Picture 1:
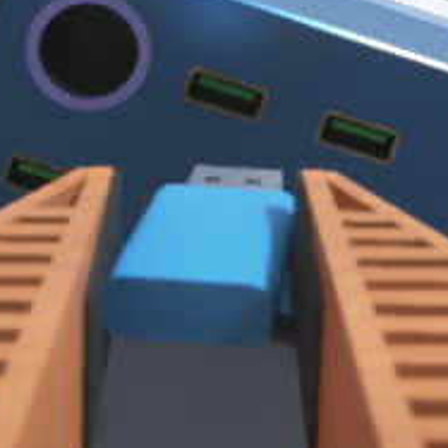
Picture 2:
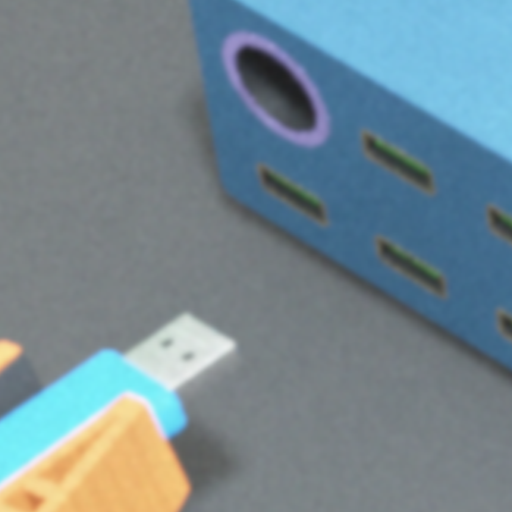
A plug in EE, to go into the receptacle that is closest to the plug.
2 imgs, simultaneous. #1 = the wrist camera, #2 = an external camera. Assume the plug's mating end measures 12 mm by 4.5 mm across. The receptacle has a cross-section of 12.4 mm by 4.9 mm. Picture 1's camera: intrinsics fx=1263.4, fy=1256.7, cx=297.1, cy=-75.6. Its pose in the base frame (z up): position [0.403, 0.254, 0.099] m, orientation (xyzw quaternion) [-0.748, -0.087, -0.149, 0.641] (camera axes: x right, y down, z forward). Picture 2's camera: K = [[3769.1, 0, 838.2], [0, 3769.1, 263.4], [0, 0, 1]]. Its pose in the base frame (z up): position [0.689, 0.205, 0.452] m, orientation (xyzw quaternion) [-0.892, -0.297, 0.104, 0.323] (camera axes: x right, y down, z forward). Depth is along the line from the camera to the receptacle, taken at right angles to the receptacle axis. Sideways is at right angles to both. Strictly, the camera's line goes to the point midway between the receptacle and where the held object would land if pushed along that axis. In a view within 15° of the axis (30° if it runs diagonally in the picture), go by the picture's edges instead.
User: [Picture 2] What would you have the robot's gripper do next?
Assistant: Tilt the plug's tail end 7 degrees toward the bottom of the picture and 5 degrees nearer to the camera, pivoting on its tip. Twist it 17 degrees clockwise, as seen from its tail end. Shift the plug 1.0 mm toward the top of the picture and 1.3 mm further from the camera. Then push it straight in.
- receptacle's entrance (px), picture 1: (225, 94)
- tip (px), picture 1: (238, 183)
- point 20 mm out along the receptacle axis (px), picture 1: (225, 133)
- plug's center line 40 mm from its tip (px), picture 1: (189, 304)
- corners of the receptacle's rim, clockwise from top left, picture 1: (194, 70), (264, 92), (255, 119), (185, 97)
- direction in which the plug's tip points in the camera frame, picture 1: [0.08, -0.11, 0.99]
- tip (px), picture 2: (215, 339)
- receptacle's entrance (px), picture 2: (398, 162)
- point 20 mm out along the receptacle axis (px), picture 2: (305, 246)
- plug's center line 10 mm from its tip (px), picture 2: (158, 379)
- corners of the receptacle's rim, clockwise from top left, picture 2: (364, 131), (429, 170), (431, 193), (367, 154)
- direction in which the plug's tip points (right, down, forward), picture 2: [0.71, -0.54, 0.45]
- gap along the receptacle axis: 40.5 mm
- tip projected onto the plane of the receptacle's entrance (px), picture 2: (405, 165)
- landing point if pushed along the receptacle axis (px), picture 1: (234, 95)
